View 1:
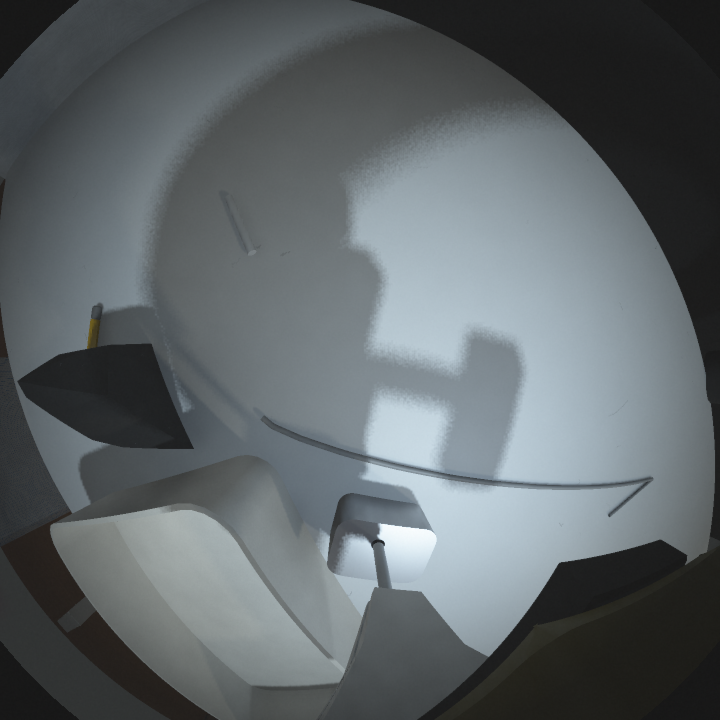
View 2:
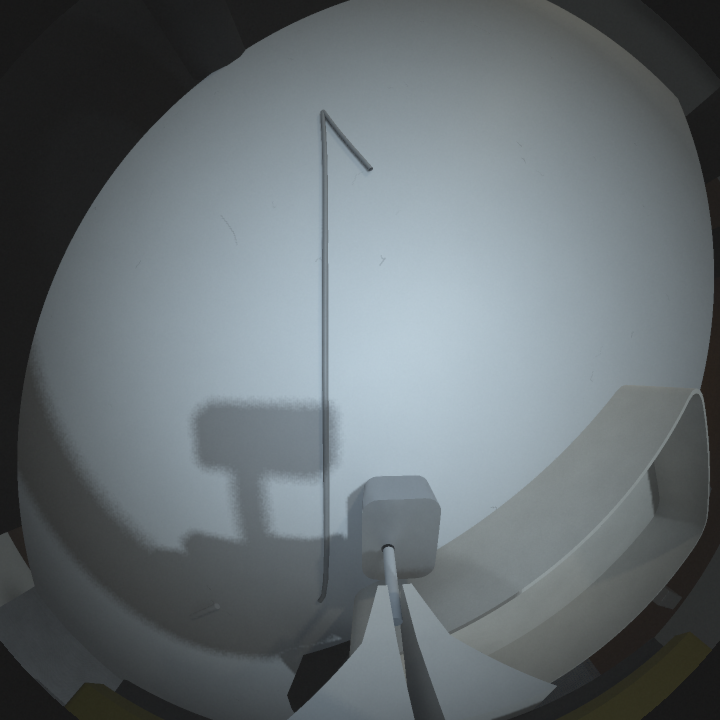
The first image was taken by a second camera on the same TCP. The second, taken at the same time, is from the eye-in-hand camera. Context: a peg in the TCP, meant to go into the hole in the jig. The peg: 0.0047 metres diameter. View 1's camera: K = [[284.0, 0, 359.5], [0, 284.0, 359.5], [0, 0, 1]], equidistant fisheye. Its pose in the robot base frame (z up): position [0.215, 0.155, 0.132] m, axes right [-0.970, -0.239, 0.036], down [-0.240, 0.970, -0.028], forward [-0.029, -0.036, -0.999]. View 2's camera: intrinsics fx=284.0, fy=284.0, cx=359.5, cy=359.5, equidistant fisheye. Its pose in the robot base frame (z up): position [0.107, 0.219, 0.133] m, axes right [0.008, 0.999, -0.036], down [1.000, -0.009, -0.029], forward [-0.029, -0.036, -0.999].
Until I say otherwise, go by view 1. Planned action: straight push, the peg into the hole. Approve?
Yes. It's lined up and straight, so push it straight in.
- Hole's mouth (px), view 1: (378,544)
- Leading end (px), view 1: (378,546)
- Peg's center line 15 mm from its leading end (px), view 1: (381,568)
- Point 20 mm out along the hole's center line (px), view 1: (382,573)
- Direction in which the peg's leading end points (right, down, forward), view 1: [-0.04, 0.02, 1.00]
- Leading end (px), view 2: (388,550)
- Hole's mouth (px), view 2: (387,549)
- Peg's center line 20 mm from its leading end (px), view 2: (391,580)
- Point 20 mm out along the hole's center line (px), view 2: (390,578)
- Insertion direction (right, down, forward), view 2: [0.04, 0.03, 1.00]
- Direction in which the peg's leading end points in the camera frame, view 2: [0.03, 0.03, 1.00]
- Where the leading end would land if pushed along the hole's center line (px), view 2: (388,549)
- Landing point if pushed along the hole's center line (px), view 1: (378,545)

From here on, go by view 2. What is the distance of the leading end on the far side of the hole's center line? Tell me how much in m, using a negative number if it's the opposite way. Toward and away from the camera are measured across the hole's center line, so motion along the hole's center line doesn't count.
0.0000
